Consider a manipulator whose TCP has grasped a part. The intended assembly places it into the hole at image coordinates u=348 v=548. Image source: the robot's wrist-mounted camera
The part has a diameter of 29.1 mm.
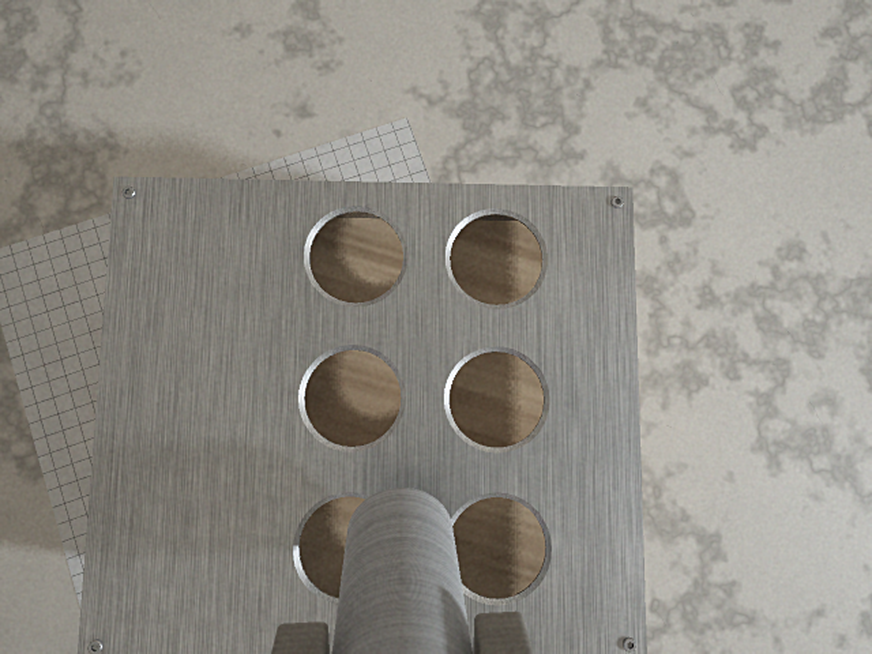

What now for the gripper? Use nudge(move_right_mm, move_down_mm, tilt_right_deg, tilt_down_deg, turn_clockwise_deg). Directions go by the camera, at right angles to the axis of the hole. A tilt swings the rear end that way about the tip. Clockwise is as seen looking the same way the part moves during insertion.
nudge(-16.5, 8.1, -3, -23, 0)

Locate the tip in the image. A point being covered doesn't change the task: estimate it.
[400, 534]

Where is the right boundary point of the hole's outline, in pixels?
[398, 547]

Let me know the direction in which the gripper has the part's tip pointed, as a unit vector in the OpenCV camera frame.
[-0.08, -0.28, 0.96]

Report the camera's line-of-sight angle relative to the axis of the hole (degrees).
14.2°

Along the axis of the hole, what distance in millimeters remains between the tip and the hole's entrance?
Can't tell exactly when looking along the axis: about 9 to 29 mm. A side view would settle it.

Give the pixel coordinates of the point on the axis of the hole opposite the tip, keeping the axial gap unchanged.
[339, 565]

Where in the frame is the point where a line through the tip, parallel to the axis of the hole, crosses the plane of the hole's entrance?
[402, 520]
